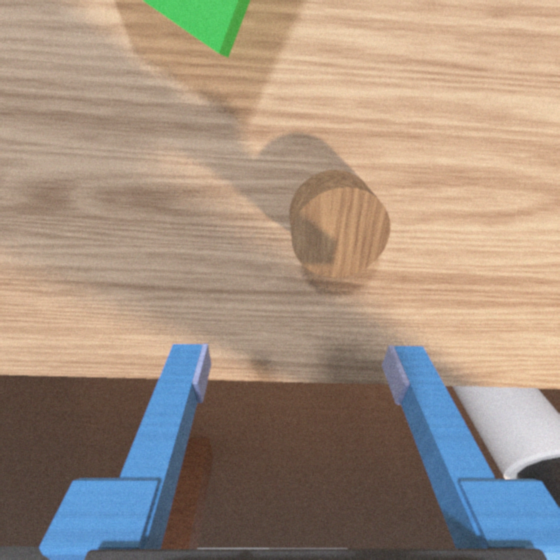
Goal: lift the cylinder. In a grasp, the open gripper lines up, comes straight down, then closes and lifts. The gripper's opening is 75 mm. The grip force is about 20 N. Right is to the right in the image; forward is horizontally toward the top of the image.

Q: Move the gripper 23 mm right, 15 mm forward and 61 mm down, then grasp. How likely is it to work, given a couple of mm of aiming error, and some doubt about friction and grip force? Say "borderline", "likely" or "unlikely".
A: borderline

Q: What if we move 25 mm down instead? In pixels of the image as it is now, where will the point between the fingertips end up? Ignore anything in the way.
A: (295, 315)

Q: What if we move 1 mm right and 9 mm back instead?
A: (299, 367)

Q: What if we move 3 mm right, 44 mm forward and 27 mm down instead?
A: (304, 233)

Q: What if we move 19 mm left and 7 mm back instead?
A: (255, 365)
